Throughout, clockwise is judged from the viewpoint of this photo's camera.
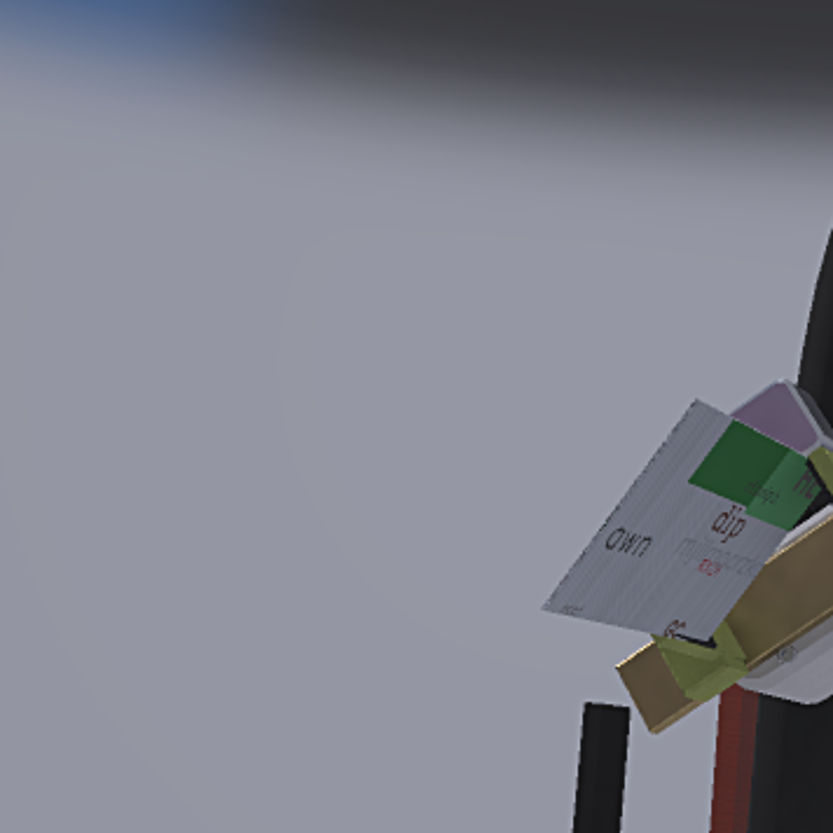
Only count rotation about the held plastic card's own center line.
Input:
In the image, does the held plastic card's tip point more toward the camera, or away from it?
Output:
toward
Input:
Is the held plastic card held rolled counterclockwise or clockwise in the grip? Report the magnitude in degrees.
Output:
counterclockwise, 19 degrees
